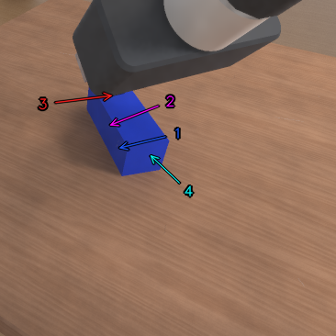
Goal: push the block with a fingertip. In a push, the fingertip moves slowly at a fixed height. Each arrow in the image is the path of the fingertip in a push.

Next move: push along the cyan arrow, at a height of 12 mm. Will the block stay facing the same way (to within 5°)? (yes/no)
yes
